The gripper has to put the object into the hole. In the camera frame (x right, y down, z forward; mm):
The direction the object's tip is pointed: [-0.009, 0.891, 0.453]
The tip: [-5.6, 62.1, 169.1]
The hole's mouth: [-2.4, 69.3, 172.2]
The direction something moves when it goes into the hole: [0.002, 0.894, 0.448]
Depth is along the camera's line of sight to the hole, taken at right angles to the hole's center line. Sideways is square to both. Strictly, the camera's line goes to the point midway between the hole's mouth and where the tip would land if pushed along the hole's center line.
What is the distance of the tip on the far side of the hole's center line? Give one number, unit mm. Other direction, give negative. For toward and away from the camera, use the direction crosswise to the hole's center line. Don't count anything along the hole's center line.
1
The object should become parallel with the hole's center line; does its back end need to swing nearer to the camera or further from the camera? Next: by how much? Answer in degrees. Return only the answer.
0 deg
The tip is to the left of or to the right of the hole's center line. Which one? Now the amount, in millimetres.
3 mm left
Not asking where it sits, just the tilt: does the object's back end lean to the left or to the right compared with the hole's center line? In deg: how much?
1 deg right
